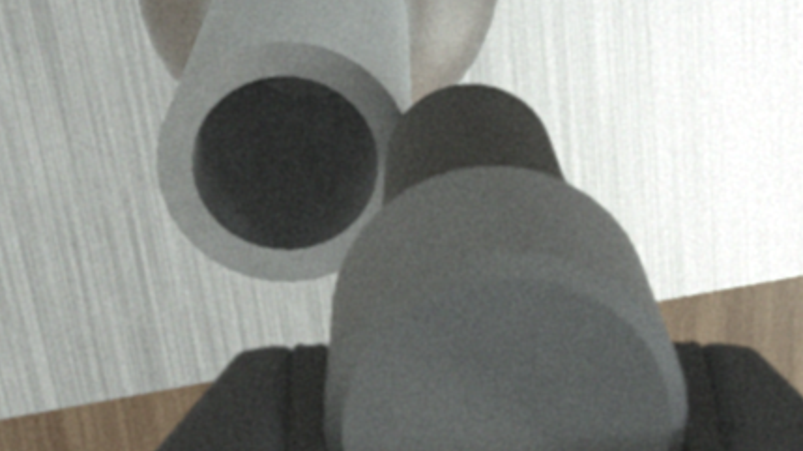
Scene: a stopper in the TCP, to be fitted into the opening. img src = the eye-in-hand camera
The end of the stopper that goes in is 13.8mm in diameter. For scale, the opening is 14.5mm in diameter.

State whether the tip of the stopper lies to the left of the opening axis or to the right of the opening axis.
Right
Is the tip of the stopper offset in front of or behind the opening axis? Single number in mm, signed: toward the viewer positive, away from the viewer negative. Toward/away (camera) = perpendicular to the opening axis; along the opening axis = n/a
+1.6
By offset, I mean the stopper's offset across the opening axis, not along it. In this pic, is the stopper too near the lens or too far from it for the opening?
Too near
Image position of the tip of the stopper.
(469, 163)
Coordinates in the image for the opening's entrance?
(285, 164)
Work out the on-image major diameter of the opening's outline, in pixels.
187 px
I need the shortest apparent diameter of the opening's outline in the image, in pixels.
173 px
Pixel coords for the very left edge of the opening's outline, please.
(191, 162)
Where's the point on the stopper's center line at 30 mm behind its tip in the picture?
(496, 356)
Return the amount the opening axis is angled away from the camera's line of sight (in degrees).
22 deg
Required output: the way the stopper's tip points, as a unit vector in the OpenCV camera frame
[-0.03, -0.26, 0.96]
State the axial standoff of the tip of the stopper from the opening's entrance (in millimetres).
3.3 mm
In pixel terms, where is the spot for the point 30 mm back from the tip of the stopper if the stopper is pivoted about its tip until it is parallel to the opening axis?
(495, 355)
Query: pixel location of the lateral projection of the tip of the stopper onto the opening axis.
(282, 180)
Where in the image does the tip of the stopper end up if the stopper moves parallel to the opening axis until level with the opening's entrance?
(467, 147)
